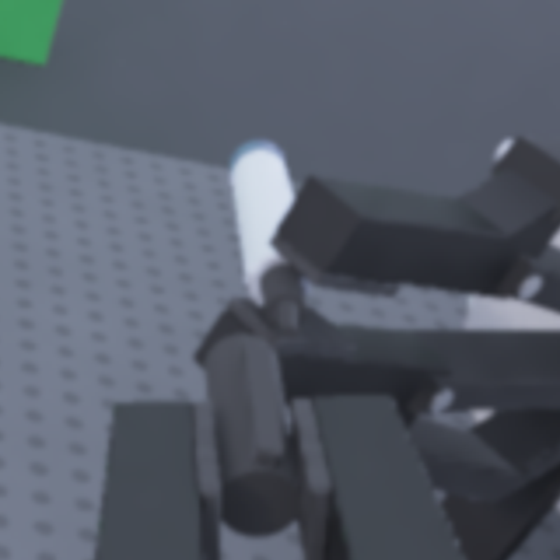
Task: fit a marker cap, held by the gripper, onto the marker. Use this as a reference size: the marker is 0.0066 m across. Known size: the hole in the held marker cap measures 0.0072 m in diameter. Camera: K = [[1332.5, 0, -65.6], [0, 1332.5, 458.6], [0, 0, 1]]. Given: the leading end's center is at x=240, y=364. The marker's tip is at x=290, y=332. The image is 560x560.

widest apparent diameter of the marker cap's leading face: 72 px
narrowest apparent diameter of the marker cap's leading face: 61 px

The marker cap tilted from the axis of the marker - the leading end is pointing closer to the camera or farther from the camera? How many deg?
closer, 5 deg

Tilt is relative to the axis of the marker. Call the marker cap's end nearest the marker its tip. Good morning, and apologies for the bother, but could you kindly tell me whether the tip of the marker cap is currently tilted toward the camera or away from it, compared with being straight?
Toward
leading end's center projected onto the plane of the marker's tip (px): x=238, y=342
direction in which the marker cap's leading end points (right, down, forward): [0.12, -0.56, 0.82]
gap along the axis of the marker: 7.3 mm

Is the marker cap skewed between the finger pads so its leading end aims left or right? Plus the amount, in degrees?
0 deg
